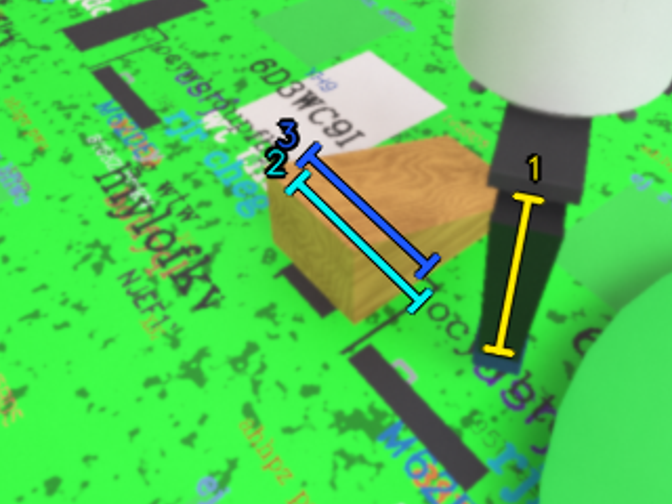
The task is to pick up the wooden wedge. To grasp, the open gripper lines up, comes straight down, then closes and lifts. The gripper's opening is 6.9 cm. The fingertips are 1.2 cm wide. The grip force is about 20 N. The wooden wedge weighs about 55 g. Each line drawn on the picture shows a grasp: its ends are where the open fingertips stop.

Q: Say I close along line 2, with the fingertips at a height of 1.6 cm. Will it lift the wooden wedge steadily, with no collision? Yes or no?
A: Yes
